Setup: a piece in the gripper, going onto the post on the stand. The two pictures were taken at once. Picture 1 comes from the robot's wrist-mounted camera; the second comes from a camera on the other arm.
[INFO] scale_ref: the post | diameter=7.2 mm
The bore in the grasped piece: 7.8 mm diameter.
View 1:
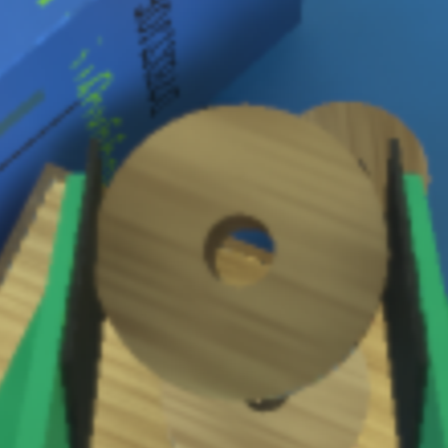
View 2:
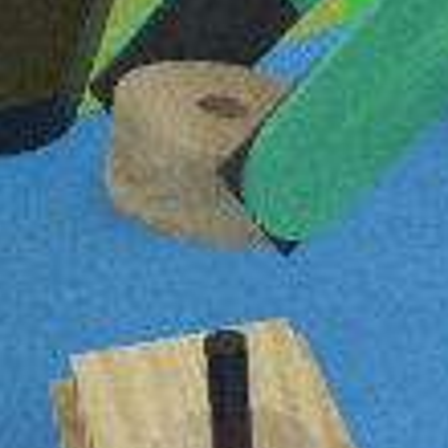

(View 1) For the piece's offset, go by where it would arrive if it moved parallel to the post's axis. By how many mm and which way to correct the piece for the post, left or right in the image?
2.6 mm right
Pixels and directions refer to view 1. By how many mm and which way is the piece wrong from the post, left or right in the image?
2.6 mm left
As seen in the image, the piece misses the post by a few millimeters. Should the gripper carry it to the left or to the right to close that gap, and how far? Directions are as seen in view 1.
To the right, 2.6 mm
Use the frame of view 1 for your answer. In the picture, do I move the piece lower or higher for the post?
Move it lower in the picture.
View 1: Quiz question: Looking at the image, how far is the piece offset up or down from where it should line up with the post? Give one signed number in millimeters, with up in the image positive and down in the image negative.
+2.5 mm
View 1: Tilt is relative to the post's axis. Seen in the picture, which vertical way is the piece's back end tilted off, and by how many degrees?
Down, 12°
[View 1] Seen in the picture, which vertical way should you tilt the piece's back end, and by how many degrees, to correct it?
Up, 12°
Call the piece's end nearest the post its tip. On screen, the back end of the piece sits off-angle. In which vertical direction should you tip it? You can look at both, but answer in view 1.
Up
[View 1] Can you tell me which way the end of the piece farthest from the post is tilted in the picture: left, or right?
Left
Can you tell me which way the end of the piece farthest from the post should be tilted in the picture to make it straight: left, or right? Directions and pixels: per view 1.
Right
